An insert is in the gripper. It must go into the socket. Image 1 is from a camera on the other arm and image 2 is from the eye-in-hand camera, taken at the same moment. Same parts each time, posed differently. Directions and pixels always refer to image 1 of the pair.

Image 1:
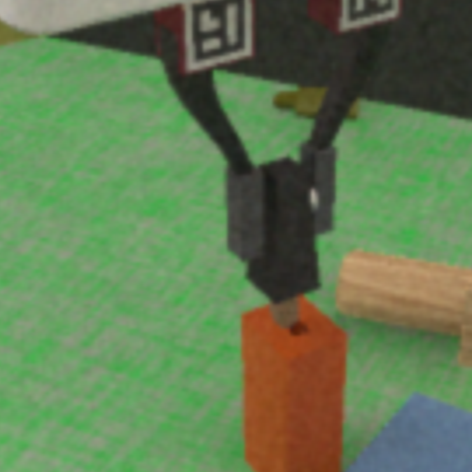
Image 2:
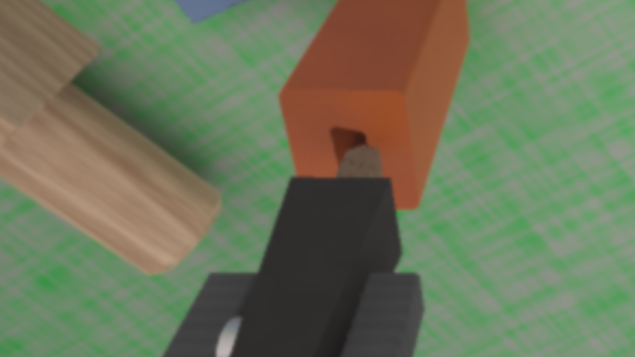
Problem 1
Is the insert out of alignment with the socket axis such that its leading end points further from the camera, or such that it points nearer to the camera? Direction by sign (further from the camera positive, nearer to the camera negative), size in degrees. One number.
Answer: 0
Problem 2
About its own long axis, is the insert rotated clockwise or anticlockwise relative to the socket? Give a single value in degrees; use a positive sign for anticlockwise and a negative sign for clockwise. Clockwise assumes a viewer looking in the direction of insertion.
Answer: 0
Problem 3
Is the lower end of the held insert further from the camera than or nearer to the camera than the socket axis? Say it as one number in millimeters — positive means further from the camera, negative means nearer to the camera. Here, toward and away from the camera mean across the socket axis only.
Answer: -3.1
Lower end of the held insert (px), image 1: (282, 324)
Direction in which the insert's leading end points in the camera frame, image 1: [0.00, 0.77, 0.63]

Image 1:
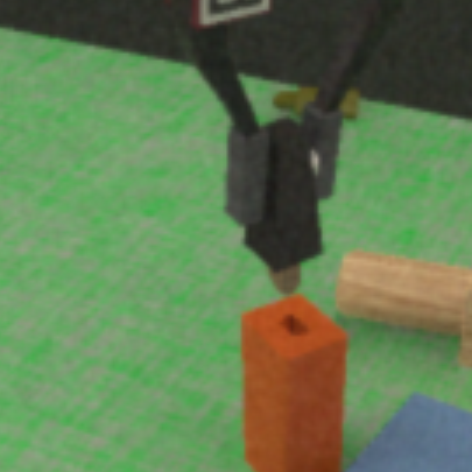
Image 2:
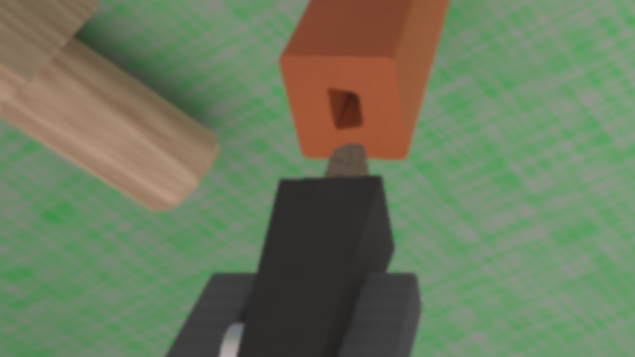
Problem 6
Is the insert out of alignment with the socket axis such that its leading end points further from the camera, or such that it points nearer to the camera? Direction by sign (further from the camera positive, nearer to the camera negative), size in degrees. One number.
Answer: 5
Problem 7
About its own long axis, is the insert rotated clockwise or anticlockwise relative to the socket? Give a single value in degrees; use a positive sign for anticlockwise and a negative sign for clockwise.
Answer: 1
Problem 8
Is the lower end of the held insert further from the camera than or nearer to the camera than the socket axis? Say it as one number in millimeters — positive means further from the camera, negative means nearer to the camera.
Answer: -8.6
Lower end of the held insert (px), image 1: (283, 290)
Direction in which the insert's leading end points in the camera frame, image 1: [0.01, 0.72, 0.69]
